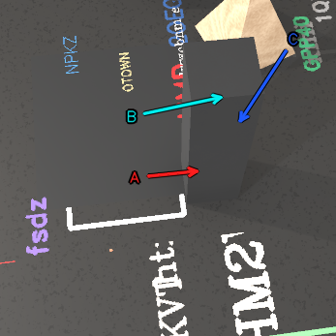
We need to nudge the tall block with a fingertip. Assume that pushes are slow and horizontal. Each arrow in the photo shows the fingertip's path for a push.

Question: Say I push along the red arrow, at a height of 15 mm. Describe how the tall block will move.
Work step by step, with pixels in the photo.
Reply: The push goes from (148, 176) to (196, 171).
In the photo, it goes mostly right.
The center of mass is at (214, 133). Projected to the push's height, it's at (210, 170).
The push's line passes through the center of mass.
Pushing right, through the center of mass, slides it with almost no turn.
Answer: It slides along with almost no turn.
